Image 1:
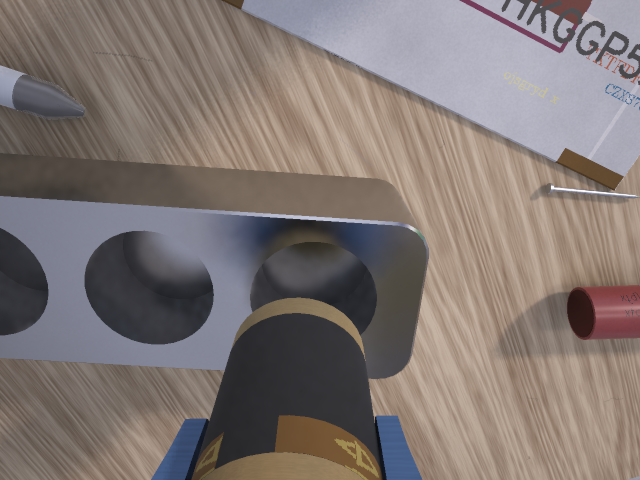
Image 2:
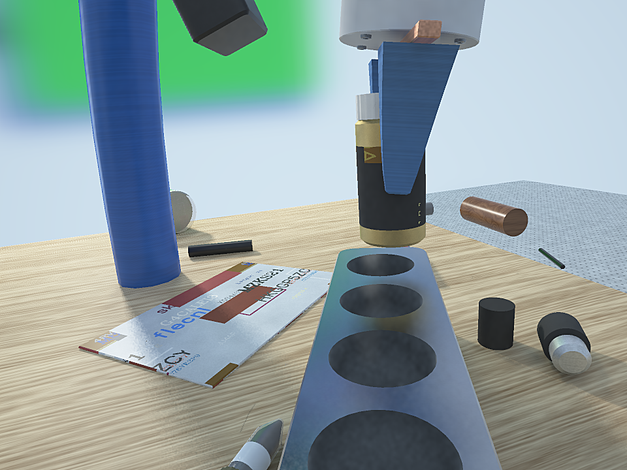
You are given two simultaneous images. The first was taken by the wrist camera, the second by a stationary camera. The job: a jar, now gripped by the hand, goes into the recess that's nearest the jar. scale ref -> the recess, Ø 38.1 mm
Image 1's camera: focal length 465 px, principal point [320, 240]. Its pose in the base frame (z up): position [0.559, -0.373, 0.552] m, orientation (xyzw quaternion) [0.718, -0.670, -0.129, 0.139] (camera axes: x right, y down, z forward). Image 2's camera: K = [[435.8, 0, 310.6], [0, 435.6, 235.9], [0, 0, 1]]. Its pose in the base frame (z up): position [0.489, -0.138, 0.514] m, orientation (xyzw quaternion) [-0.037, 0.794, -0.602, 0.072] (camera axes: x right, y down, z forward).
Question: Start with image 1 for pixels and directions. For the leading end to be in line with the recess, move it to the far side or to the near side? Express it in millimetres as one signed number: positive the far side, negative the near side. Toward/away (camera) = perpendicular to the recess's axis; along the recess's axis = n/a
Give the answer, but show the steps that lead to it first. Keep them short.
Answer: Image 1: leading end at [298, 351], recess at [313, 300]
Image 2: leading end at [392, 239], recess at [380, 264]
Let g be the gap along the axis, d the offset away from image 1's camera, and s the offset to the right in image 1
s ≈ -3.6 mm
In image 1 it looks 13.8 mm out along the axis: 0.49 g + 0.87 d + 0.02 s = 13.8
In image 2 it looks 13.7 mm out along the axis: 0.94 g + 0.33 s = 13.7
Solving: g = 15.8 mm, d = 7.0 mm
Answer: -7.0
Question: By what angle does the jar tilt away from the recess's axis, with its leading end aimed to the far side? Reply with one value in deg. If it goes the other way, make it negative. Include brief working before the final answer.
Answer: If it were straight, the jar would be seen about 35° from end-on
It's seen about 35° from end-on
Its back end leans 35 - 35 = 0°
Answer: 0
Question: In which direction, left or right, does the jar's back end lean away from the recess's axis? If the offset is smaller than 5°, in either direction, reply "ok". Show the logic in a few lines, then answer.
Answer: Leading end at [298, 351]
30 mm back along its center line: [292, 434]
If it were straight, that would be at [292, 434]
The difference has a component of 0.4 px left
At about 4.68 px/mm, that's 0.4 / 4.68 = 0.1 mm
Its back end leans asin(0.1 / 30) = 0° that way
Answer: ok
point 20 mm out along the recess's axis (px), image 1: [312, 338]
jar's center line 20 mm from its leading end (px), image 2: [391, 203]
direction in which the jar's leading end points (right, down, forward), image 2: [0.07, 0.96, 0.27]
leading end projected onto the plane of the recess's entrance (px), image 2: [393, 266]
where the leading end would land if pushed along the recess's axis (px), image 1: [300, 320]
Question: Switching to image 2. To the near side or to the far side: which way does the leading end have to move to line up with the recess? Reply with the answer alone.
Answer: far side
